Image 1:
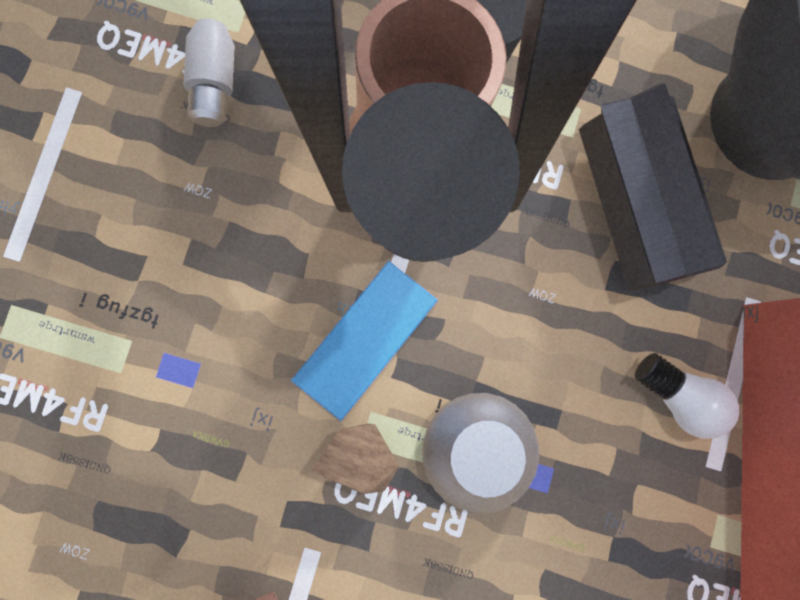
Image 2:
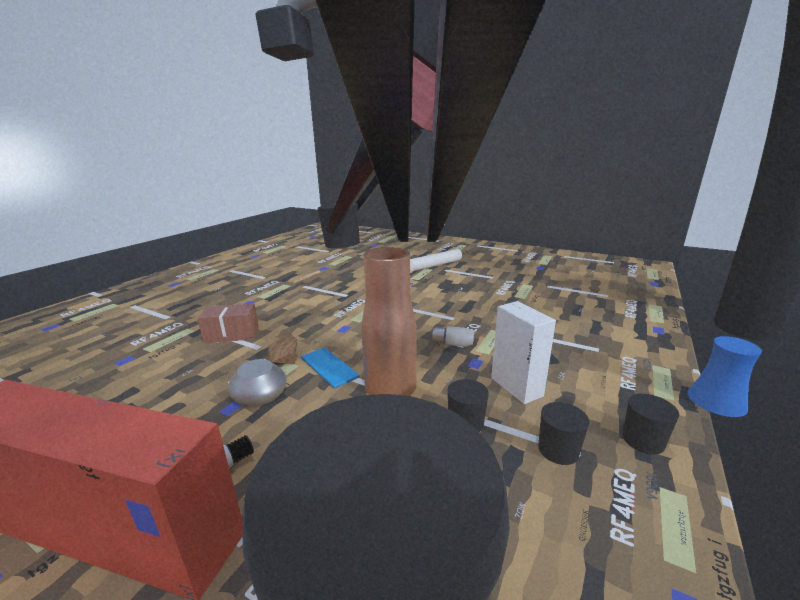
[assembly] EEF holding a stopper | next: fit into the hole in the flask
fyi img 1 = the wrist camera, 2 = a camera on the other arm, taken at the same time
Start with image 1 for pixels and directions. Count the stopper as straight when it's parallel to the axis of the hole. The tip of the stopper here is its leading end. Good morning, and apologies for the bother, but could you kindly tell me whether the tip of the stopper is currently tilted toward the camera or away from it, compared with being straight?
Away

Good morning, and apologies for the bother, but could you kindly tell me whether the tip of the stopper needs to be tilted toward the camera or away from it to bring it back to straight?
Toward

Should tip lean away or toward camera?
toward

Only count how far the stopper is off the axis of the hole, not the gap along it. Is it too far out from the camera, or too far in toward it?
Too far in toward the camera, 35 mm.

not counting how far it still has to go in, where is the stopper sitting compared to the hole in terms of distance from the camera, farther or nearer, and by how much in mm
nearer, 35 mm

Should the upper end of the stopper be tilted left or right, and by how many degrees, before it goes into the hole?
Right, 1.8 degrees

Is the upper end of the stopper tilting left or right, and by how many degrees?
Left, 1.8 degrees
